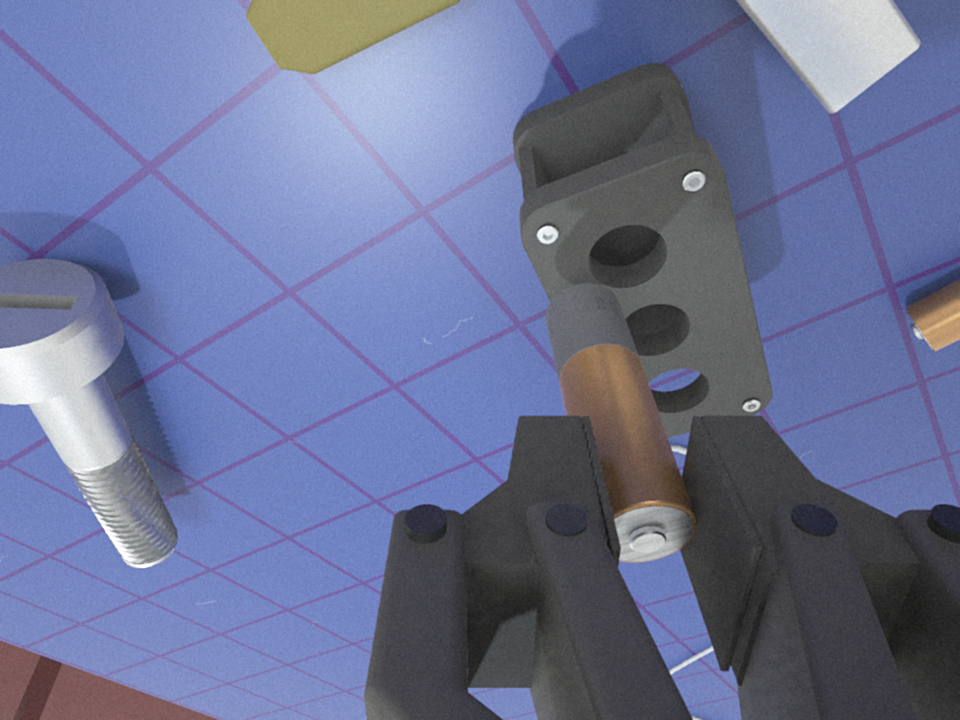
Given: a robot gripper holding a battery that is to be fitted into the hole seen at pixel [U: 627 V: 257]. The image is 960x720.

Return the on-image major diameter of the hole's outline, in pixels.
80
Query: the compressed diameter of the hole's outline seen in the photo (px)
61
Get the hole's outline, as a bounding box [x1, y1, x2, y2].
[588, 224, 667, 288]
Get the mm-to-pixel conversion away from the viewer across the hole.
4.0
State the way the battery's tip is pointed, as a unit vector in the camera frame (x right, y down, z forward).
[-0.07, -0.66, 0.75]
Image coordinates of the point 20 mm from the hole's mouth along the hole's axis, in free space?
(645, 325)
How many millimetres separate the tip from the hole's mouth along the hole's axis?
10.9 mm
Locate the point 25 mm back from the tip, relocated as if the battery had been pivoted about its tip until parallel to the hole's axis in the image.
(599, 412)
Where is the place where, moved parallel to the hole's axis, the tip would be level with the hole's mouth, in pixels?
(576, 277)
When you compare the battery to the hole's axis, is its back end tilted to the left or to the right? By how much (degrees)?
4° right
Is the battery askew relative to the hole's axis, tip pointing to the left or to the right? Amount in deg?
4° left
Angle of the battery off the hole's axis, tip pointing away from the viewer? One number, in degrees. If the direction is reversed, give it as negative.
2
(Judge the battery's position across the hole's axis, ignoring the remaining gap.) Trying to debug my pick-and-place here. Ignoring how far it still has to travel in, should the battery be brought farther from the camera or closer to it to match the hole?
Closer
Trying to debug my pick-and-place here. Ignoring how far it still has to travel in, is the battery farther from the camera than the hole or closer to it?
Farther
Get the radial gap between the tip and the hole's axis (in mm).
10.8
